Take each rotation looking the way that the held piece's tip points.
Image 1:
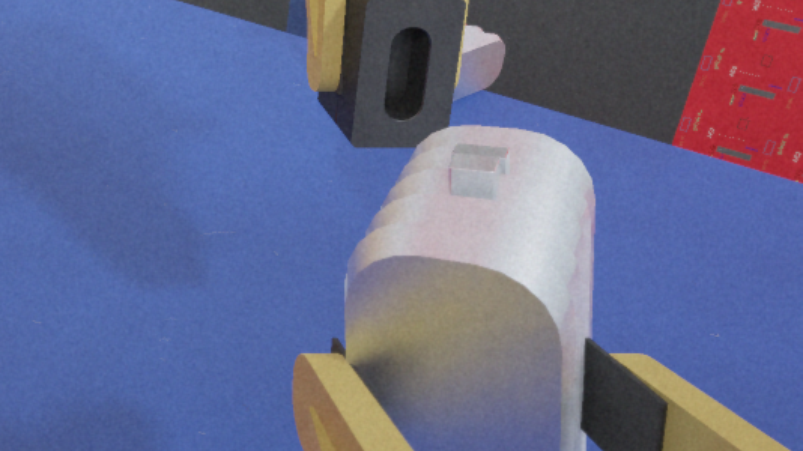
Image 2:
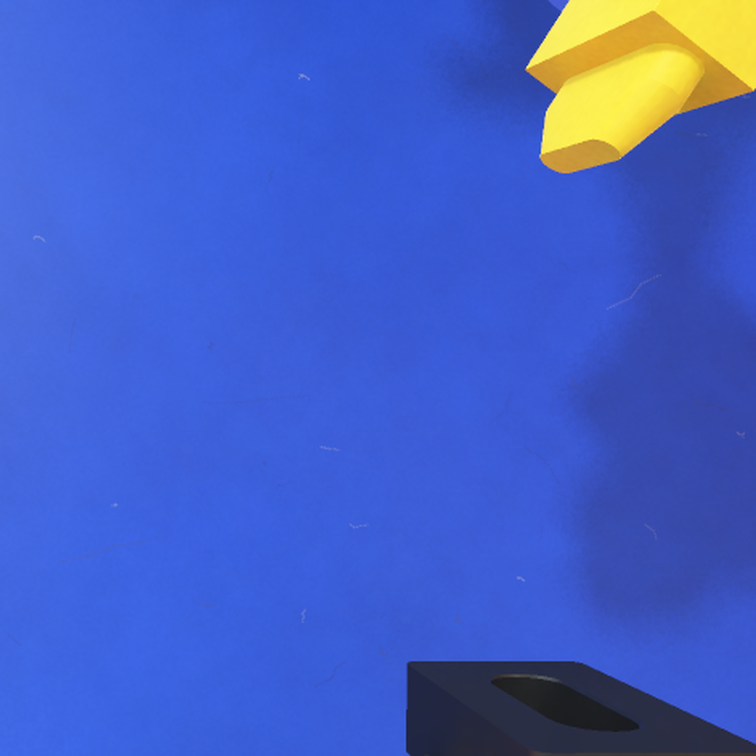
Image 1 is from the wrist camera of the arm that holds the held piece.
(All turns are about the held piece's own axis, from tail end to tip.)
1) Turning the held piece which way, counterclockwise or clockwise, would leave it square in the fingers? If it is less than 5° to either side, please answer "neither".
Clockwise
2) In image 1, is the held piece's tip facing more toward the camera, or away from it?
Away
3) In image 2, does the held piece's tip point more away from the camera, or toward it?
Toward
